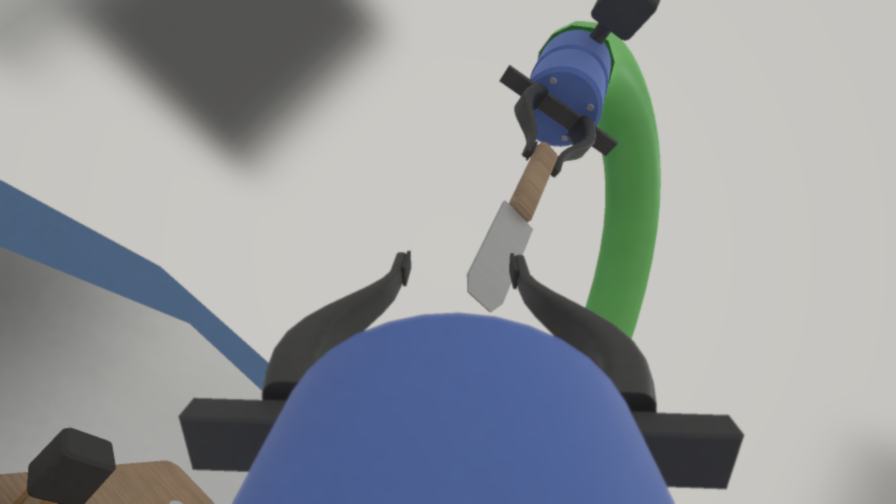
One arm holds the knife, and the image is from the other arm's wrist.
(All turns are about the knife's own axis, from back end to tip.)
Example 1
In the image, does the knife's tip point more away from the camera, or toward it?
toward
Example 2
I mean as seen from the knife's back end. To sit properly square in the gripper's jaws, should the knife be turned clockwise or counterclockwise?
clockwise
